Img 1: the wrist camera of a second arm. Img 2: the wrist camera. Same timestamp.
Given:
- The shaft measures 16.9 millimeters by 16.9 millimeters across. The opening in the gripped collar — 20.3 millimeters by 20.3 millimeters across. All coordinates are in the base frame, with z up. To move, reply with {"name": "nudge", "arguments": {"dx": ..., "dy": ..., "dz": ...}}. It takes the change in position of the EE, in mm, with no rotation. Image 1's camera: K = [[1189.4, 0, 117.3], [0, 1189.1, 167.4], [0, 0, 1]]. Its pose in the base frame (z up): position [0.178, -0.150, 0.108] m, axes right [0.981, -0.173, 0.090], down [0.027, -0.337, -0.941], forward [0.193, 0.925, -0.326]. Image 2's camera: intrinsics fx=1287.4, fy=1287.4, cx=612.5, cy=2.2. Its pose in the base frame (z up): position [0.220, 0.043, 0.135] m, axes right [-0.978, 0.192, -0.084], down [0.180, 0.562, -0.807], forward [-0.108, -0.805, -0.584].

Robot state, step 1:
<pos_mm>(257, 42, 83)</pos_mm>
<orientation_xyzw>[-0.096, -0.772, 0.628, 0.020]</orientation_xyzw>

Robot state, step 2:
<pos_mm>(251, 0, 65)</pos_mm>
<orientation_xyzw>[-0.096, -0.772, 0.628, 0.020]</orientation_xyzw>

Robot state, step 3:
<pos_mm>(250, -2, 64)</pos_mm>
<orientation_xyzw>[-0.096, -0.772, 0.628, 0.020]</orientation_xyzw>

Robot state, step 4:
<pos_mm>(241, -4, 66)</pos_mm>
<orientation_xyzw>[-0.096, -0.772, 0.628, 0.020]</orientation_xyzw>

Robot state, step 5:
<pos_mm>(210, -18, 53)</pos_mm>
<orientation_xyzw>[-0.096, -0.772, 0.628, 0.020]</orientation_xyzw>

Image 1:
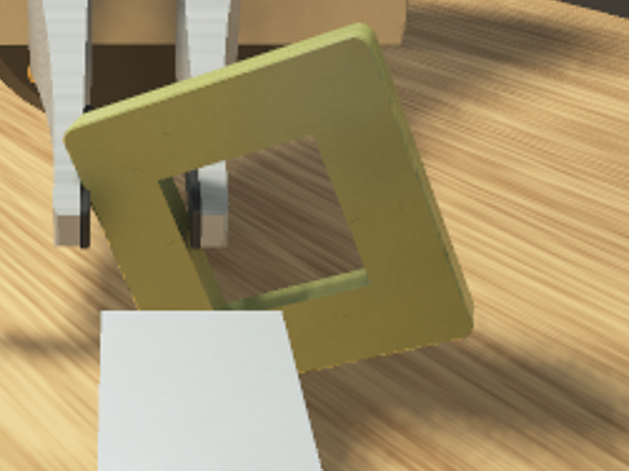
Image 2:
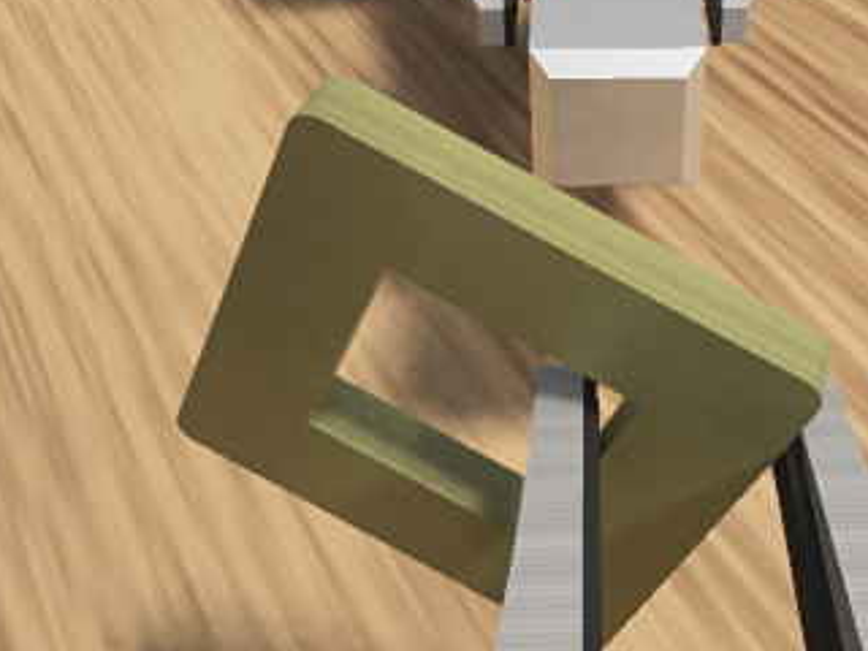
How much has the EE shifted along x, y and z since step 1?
(-47, -60, -30)
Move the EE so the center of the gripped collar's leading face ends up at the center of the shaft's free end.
{"name": "nudge", "arguments": {"dx": -15, "dy": -28, "dz": -4}}
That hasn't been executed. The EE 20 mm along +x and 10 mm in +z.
{"name": "nudge", "arguments": {"dx": 20, "dy": 0, "dz": 10}}
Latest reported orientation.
[-0.096, -0.772, 0.628, 0.020]
